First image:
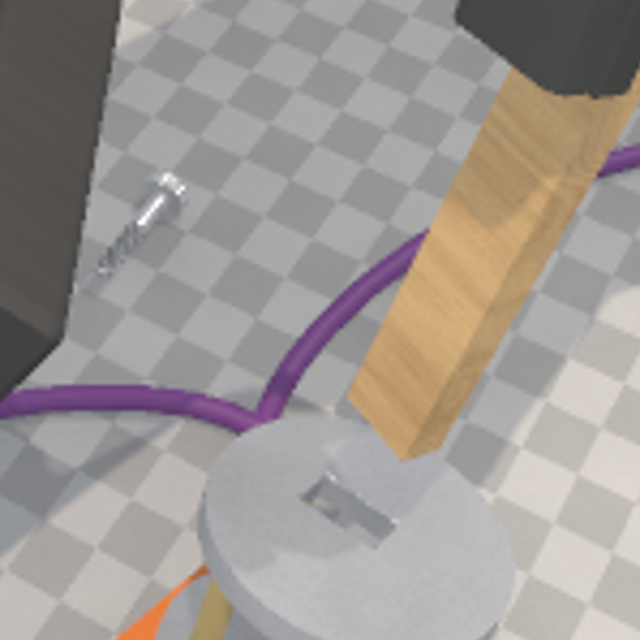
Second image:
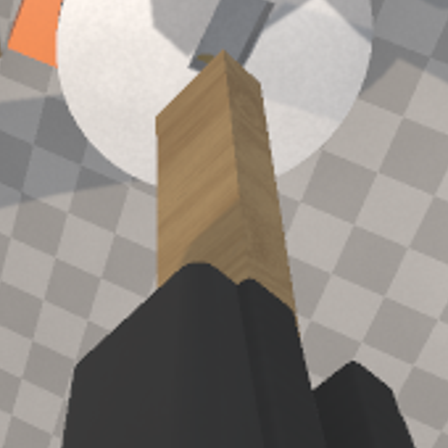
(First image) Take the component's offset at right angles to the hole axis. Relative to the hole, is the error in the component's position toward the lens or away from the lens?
Toward the lens
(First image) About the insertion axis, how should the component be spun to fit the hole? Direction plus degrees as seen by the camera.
CCW 18°
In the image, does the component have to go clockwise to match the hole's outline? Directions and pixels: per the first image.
No.
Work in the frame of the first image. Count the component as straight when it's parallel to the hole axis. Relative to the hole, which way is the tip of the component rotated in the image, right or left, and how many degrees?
Left, 4 degrees
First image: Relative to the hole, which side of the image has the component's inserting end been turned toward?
Left
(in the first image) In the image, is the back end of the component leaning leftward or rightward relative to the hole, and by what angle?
Rightward, 4°
